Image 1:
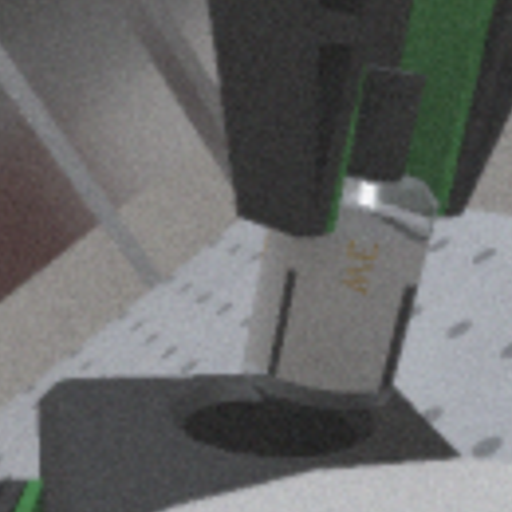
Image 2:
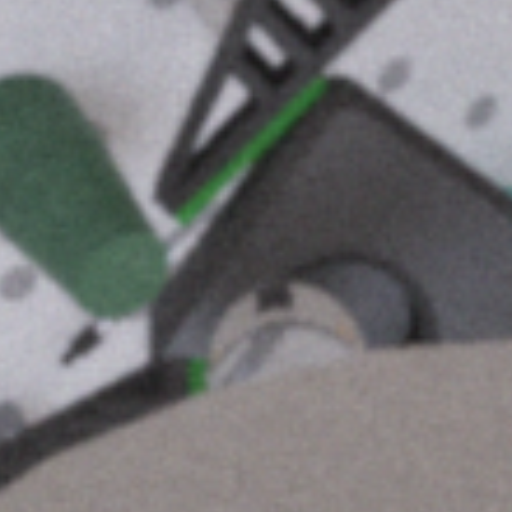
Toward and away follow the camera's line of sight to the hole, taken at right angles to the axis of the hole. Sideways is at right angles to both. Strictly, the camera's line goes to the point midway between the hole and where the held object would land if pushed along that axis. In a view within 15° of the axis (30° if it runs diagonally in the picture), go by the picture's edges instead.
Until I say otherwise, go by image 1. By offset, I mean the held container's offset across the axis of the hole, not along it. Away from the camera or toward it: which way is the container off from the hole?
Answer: away
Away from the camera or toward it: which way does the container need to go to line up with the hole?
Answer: toward
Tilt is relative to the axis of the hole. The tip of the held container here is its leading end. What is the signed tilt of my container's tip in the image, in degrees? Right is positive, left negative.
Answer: -7°
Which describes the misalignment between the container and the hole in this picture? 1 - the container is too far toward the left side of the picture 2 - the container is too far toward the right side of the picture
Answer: 2
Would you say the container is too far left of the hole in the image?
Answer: No
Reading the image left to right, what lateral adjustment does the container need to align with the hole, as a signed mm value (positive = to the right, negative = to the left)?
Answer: -5.2 mm
